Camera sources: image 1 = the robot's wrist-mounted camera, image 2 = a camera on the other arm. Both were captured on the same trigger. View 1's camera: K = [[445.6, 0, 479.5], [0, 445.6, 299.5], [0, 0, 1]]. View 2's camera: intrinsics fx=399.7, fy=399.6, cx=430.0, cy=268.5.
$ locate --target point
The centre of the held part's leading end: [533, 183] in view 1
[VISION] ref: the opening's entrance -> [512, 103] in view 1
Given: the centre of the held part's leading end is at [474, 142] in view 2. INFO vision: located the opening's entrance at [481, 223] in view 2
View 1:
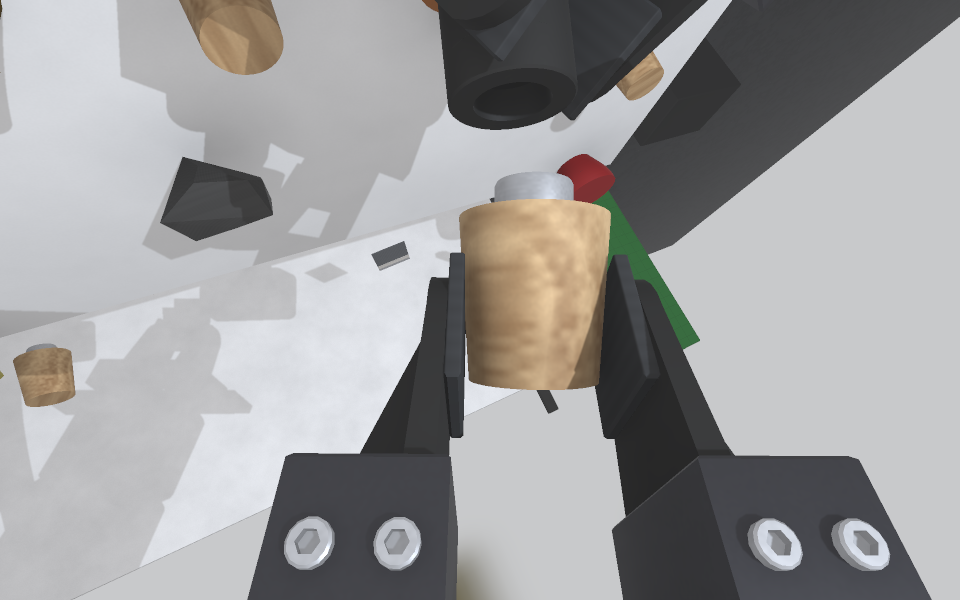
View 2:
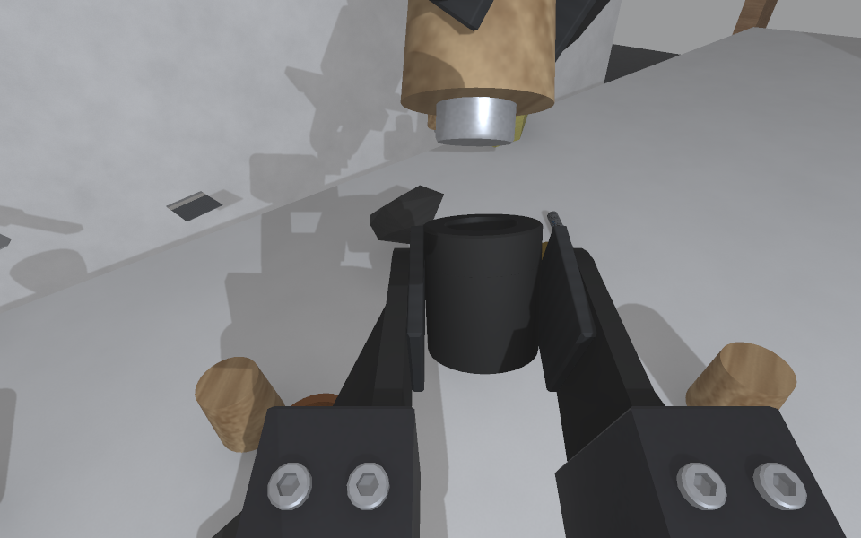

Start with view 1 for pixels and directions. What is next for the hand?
Tilt the held part's tail end 6 deg right, pivoting on its tip. Move the held part 2.3 mm left. Then guide it straight in.
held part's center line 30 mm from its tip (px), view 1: [532, 349]
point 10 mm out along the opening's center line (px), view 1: [518, 156]
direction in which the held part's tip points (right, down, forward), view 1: [0.01, -1.00, 0.04]
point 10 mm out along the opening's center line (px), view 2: [480, 171]
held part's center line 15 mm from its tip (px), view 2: [478, 53]
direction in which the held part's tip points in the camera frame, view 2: [-0.02, 0.98, 0.21]
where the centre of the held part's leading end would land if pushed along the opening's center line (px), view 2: [475, 225]
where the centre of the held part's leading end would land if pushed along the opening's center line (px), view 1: [524, 101]
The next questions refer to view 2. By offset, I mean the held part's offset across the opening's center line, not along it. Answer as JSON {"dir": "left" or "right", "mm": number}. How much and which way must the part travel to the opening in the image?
{"dir": "right", "mm": 1.1}
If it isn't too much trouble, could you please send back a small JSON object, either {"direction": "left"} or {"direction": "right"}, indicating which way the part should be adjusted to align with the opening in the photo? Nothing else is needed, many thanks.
{"direction": "right"}
